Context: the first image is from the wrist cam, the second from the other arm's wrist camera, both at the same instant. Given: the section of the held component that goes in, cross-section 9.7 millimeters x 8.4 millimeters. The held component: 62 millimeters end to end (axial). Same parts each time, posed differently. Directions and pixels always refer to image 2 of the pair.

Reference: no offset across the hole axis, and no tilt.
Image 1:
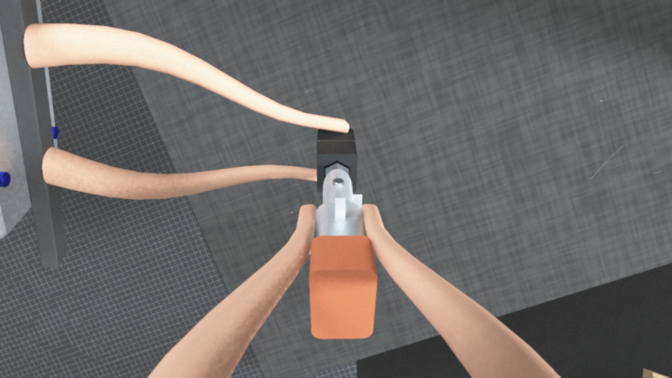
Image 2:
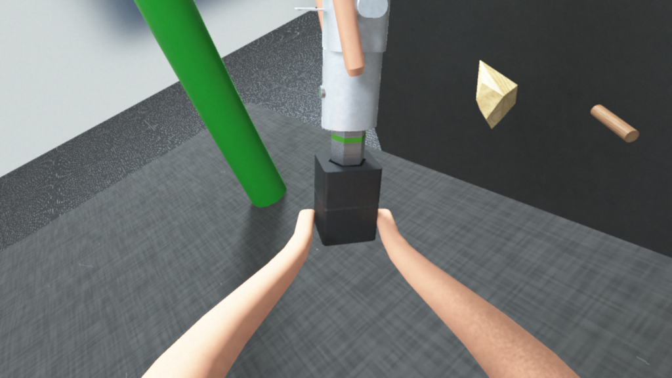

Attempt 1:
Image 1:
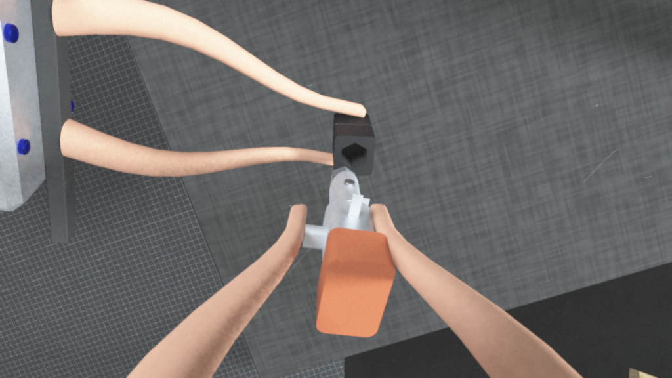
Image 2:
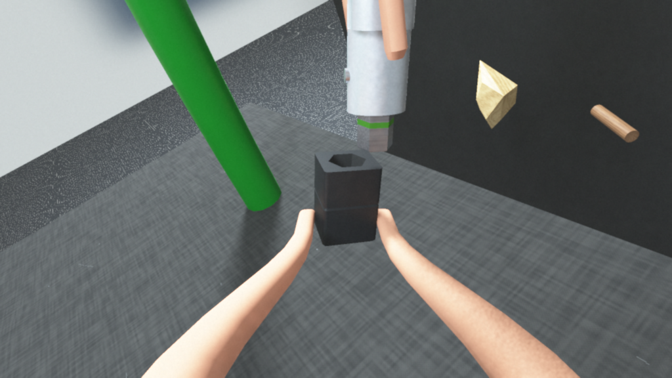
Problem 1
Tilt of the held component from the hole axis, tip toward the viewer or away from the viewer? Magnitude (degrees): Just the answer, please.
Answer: Away, 1°
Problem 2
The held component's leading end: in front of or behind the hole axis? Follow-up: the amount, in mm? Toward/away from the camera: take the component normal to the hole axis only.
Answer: In front, 2.0 mm
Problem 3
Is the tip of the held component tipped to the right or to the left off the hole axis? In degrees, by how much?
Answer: Right, 2°
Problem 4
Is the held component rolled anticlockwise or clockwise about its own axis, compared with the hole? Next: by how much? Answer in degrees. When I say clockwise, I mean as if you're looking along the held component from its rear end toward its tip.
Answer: Clockwise, 7°
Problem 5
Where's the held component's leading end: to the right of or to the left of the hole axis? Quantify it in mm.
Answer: Right, 7.3 mm
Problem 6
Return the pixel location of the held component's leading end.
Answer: (374, 146)
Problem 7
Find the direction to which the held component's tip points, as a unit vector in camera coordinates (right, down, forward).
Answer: [0.01, 0.89, 0.46]
